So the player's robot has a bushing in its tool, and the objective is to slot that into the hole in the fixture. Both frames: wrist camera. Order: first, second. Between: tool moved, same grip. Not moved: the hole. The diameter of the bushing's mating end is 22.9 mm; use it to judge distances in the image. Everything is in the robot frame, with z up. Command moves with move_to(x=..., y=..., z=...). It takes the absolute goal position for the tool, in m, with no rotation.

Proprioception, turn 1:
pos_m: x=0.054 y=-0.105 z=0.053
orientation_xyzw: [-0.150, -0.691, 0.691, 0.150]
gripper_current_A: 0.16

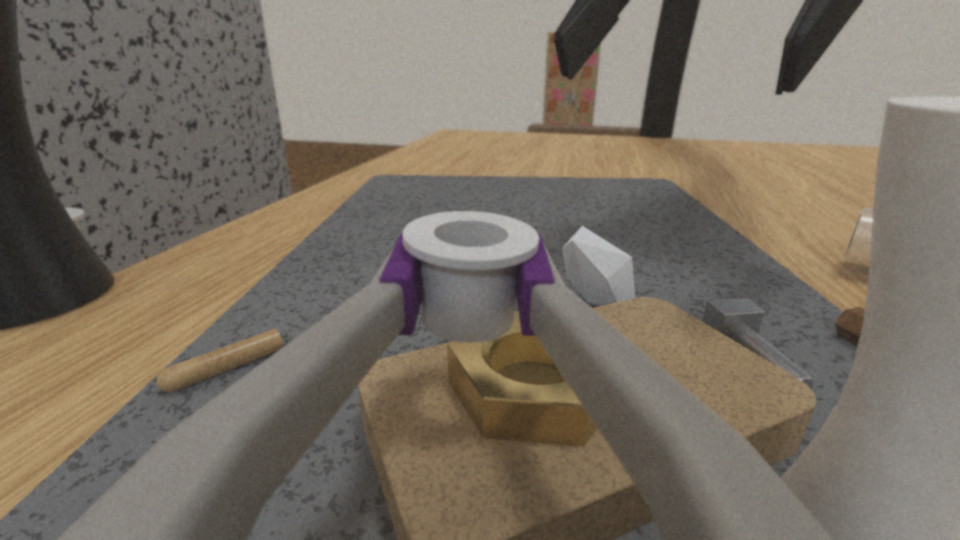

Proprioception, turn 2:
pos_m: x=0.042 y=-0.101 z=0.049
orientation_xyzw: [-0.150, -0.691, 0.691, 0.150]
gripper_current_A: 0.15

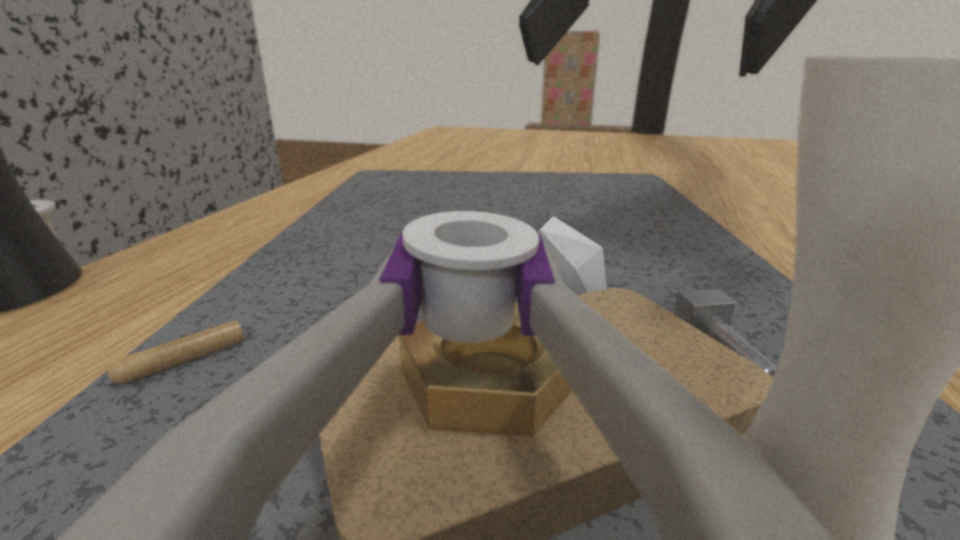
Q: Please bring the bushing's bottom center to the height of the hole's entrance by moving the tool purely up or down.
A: move_to(x=0.042, y=-0.101, z=0.041)
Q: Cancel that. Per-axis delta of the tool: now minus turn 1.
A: x=-0.012 y=0.004 z=-0.004
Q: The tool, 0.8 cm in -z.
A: move_to(x=0.042, y=-0.101, z=0.041)
